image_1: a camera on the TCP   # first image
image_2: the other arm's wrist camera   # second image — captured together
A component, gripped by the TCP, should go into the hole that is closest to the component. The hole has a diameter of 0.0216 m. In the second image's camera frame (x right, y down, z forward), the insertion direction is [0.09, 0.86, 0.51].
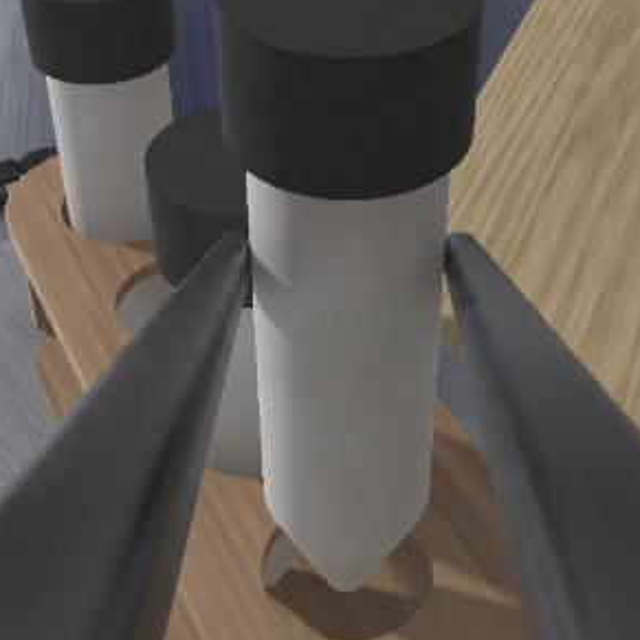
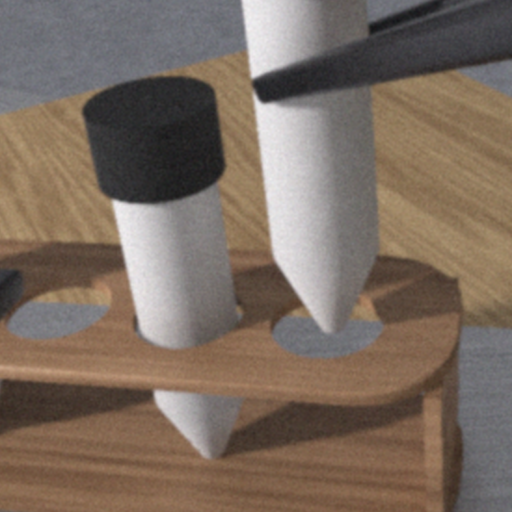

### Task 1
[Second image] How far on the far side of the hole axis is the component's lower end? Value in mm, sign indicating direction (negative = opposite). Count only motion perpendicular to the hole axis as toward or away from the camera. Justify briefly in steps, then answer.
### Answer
The second image: bottom at (333,325), hole at (326,322)
The first image: bottom at (346,575), hole at (347,565)
Let g be the gap along the axis, d the offset away from the second image's camera, and s the offset to the right in the second image
s ≈ 1.1 mm
In the second image it looks -0.6 mm out along the axis: 0.81 g + 0.59 d = -0.6
In the first image it looks -0.1 mm across the axis (right is positive): 0.75 d + 0.67 s = -0.1
Solving: g = 0.1 mm, d = -1.1 mm
Answer: -1.1
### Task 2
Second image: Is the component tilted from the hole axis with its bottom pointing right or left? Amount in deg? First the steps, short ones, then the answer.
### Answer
Bottom at (333,325)
50 mm back along its center line: (311,75)
If it were straight, that would be at (311,75)
The difference has a component of 0.0 px right
At about 6.22 px/mm, that's 0.0 / 6.22 = 0.0 mm
Its rear end leans asin(0.0 / 50) = 0° that way
Answer: 0°
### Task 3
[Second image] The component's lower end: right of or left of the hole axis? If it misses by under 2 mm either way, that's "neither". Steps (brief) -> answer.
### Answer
Bottom at (333,325), hole at (326,322)
Gap along the axis ≈ 0.2 mm
Pushed straight in, it lands at (333,326)
Its miss has a component of 6.1 px right
Scale that way ≈ 5.32 px/mm
Offset = 6.1 / 5.32 = 1.1 mm
Answer: neither
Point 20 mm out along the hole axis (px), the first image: (348,457)
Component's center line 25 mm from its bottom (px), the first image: (347,438)
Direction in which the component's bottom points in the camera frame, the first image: [0.00, 0.80, 0.60]
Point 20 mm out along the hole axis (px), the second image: (318,232)
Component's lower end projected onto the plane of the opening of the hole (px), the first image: (346,576)
